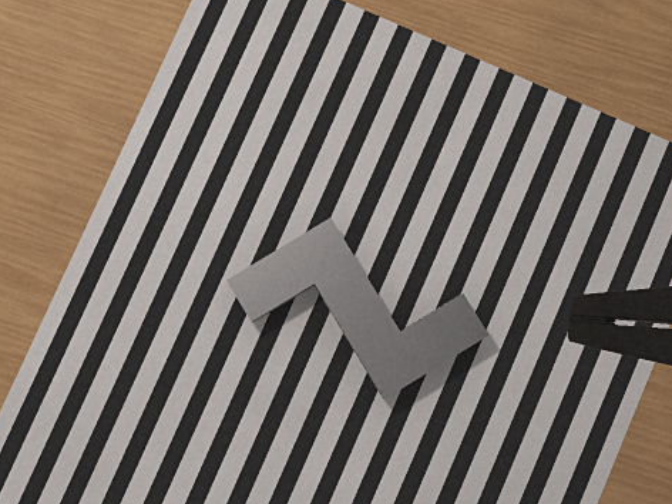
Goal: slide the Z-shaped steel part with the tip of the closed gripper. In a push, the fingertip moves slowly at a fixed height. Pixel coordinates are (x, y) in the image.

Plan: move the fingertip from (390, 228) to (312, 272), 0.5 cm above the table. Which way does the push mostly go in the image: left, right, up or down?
left

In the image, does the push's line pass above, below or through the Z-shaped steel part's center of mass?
Above it

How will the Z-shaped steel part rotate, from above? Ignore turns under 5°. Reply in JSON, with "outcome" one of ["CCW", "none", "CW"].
{"outcome": "CCW"}
